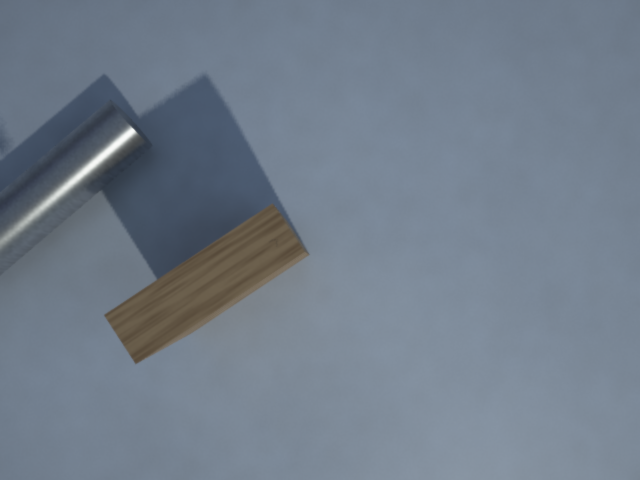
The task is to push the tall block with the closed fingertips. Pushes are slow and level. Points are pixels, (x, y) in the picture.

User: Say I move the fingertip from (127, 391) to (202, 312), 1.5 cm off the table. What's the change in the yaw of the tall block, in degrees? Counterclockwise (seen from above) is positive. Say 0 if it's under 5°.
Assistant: 0
